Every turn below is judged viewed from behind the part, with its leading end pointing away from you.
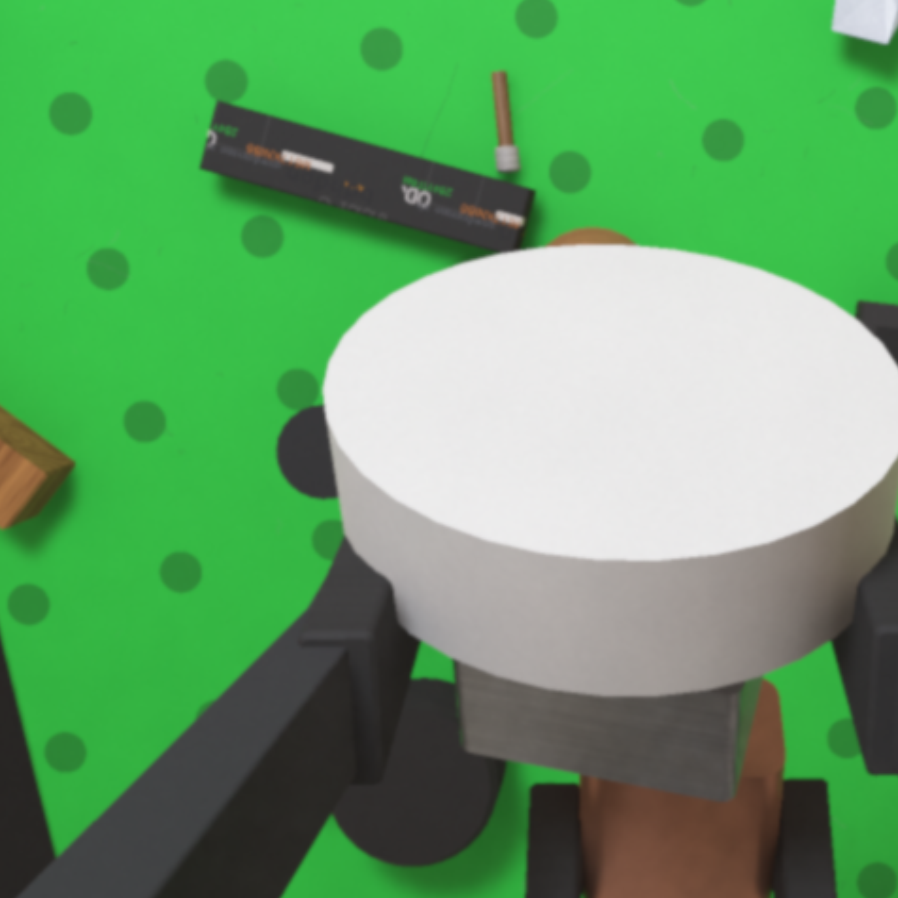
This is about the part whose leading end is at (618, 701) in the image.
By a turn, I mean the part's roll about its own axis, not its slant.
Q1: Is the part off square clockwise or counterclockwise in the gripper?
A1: Clockwise

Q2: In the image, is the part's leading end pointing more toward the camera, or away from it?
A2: Away
